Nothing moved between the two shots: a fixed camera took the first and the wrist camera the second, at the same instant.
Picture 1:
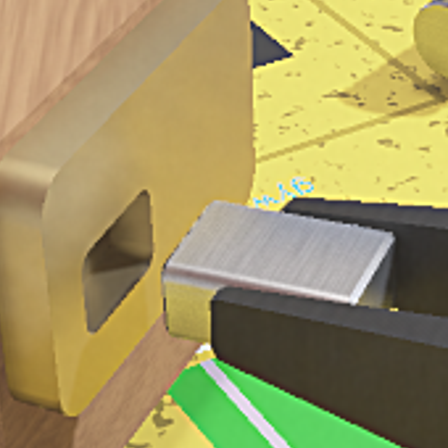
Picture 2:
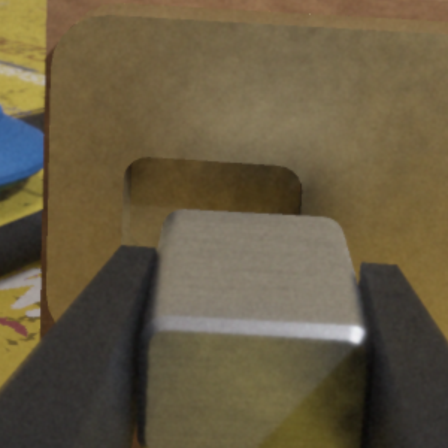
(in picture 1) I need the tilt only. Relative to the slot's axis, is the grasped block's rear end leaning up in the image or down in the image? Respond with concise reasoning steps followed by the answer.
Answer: Leading end at (188,266)
30 mm back along its center line: (362,300)
If it were straight, that would be at (359,308)
The difference has a component of 8.0 px up in the image
At about 6.33 px/mm, that's 8.0 / 6.33 = 1.3 mm
Its rear end leans asin(1.3 / 30) = 2° that way, so its leading end points down in the image
Final answer: Up

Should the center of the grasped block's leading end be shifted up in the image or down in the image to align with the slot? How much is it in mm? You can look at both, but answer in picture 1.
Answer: Down, 1.9 mm

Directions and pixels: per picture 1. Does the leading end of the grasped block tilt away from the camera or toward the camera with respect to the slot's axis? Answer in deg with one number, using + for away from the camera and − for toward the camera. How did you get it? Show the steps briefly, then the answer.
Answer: If it were straight, the grasped block would be seen about 68° from end-on
It's seen about 69° from end-on
Its rear end leans 69 - 68 = 1° away from the camera, so its leading end points toward the camera
Final answer: -1

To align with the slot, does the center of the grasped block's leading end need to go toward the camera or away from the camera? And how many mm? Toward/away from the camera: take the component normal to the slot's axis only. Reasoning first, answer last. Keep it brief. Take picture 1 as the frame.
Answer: Picture 1: leading end at (188,266), slot at (119,261)
Picture 2: leading end at (250,267), slot at (210,219)
Let g be the gap along the axis, d the offset away from picture 1's camera, and s the offset downward in picture 1
s ≈ -1.9 mm
In picture 1 it looks 11.2 mm out along the axis: 0.91 g + 0.41 d = 11.2
In picture 2 it looks 5.9 mm across the axis (right is positive): 0.85 d - 0.53 s = 5.9
Solving: g = 9.7 mm, d = 5.8 mm
Final answer: Toward, 5.8 mm
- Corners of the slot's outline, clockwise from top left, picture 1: (149,182), (154,262), (88,342), (80,260)
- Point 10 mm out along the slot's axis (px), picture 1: (174,275)
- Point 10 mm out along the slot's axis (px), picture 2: (205,248)
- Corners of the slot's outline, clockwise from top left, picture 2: (124,155), (303,167), (296,283), (120,270)
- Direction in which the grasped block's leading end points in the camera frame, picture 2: [0.03, -0.16, 0.99]
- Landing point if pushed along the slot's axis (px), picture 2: (252,238)
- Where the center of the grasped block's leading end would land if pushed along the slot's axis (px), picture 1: (136,253)

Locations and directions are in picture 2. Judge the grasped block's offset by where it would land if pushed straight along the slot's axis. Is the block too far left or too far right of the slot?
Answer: right

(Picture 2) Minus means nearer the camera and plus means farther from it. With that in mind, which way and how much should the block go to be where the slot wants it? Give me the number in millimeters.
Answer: -1.8 mm

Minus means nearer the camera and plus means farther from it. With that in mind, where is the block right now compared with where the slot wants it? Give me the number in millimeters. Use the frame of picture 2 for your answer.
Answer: +1.8 mm
